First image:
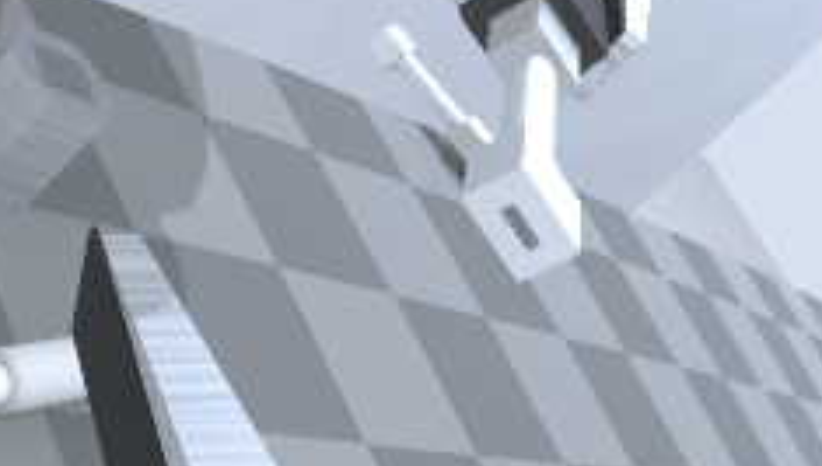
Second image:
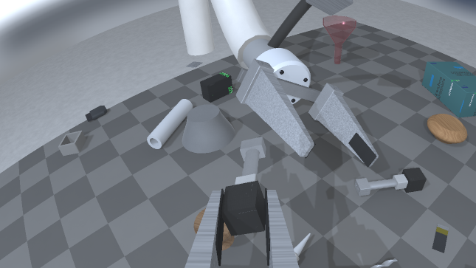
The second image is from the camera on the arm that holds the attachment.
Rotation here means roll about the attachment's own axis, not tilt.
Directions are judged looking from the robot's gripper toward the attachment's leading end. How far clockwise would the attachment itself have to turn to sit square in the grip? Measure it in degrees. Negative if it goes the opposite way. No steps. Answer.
16
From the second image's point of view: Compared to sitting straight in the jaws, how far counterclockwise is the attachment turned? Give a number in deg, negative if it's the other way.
16
